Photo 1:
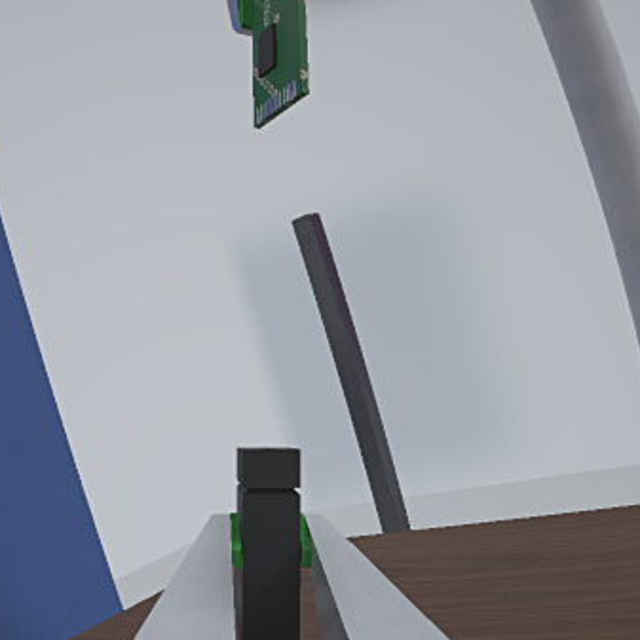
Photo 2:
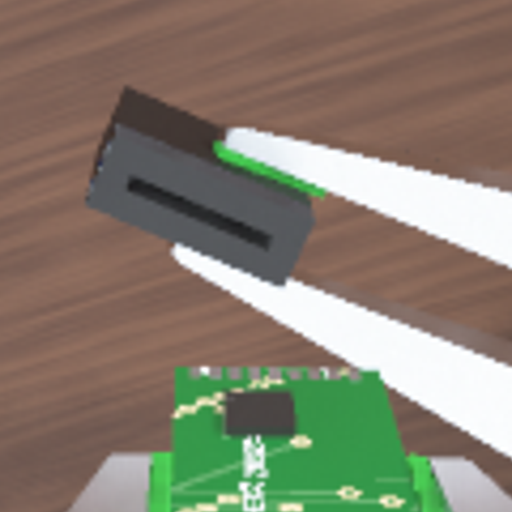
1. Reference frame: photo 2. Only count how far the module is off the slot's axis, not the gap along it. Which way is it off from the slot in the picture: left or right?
Right
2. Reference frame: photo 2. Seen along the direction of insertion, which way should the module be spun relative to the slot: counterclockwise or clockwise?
It should be spun clockwise.
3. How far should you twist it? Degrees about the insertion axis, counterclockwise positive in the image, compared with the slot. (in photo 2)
-23
